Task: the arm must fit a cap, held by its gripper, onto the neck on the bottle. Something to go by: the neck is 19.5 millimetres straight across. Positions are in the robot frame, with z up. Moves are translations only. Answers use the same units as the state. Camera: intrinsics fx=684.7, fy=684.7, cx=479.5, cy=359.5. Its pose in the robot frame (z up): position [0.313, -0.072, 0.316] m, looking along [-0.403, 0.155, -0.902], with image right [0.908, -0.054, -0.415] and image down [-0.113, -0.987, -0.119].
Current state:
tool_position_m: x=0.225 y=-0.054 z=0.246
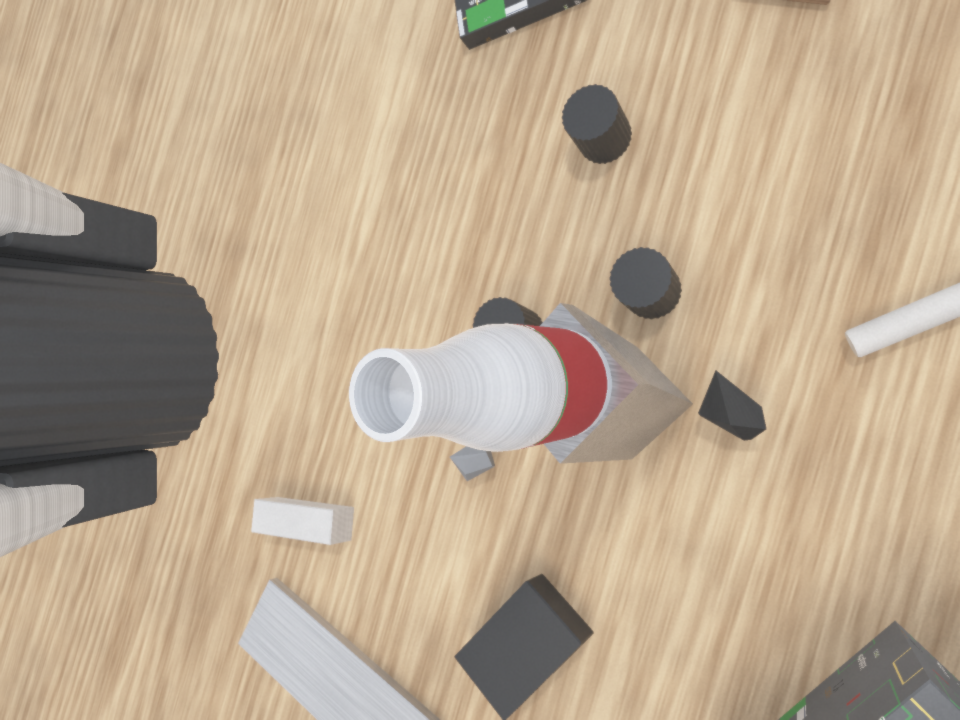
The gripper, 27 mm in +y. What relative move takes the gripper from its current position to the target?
x=0.000 y=0.027 z=0.000

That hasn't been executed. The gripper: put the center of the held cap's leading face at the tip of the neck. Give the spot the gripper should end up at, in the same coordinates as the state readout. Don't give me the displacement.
x=0.234 y=-0.057 z=0.199
